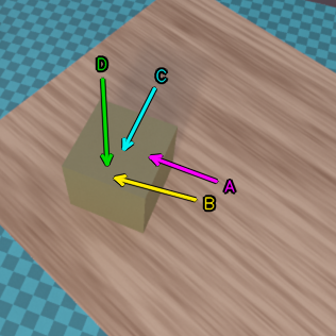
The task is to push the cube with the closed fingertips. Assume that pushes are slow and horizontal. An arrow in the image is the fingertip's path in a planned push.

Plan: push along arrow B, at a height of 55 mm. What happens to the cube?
It slides, and turns clockwise by about 40° (seen from above).
